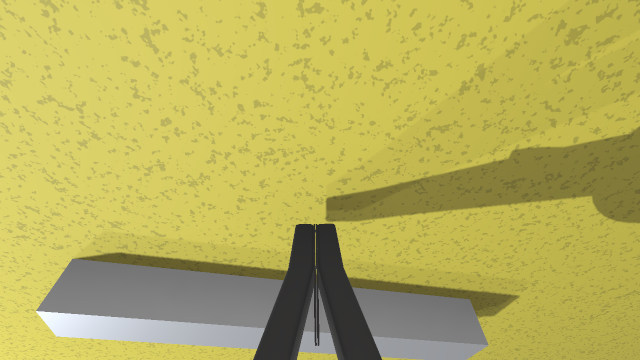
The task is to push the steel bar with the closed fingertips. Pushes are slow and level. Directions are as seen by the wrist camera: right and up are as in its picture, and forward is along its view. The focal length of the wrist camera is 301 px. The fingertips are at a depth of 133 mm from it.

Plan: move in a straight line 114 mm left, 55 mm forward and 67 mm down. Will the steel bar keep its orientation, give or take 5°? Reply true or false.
false

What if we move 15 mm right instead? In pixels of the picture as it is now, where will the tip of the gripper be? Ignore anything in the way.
[350, 236]
